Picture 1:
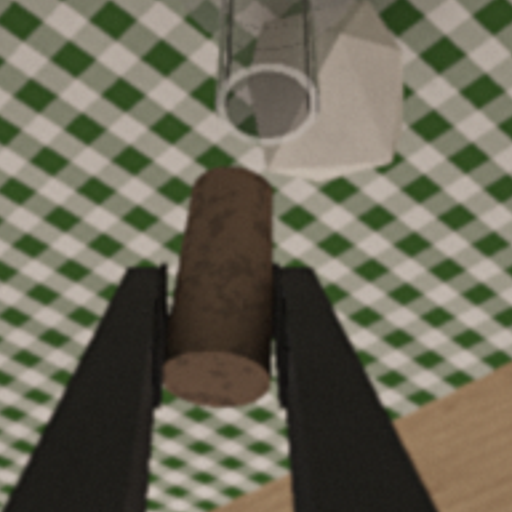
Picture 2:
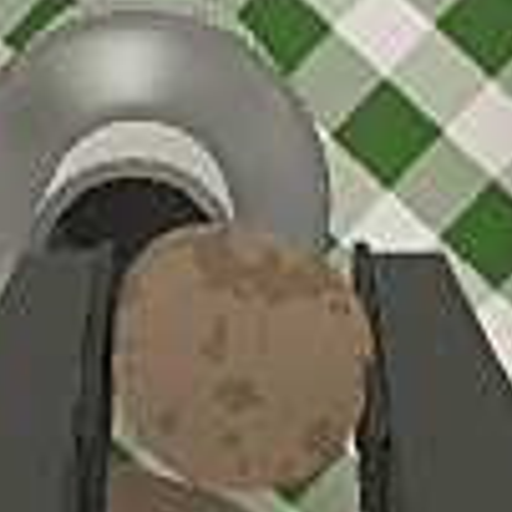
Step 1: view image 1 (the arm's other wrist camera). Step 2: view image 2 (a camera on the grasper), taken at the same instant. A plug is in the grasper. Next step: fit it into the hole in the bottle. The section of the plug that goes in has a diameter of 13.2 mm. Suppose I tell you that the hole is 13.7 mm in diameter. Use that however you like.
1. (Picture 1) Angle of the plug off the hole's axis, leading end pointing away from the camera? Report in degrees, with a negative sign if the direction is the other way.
-5
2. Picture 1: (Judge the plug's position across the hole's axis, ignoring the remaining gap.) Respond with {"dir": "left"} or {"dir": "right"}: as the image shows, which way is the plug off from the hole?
{"dir": "left"}
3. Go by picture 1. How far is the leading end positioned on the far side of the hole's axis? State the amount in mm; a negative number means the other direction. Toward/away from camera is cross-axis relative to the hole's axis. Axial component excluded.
-0.2
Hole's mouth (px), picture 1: [267, 105]
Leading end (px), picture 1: [232, 193]
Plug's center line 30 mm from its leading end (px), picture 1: [216, 373]
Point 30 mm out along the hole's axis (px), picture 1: [268, 246]
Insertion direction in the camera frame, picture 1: [0.03, -0.74, 0.67]
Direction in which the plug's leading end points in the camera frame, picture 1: [0.08, -0.80, 0.60]
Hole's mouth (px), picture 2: [133, 266]
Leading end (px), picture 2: [205, 312]
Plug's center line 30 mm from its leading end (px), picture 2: [242, 360]
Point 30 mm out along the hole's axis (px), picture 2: [126, 338]
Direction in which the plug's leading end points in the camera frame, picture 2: [-0.08, -0.05, 1.00]
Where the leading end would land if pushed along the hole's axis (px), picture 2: [200, 267]
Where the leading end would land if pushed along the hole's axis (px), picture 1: [235, 104]
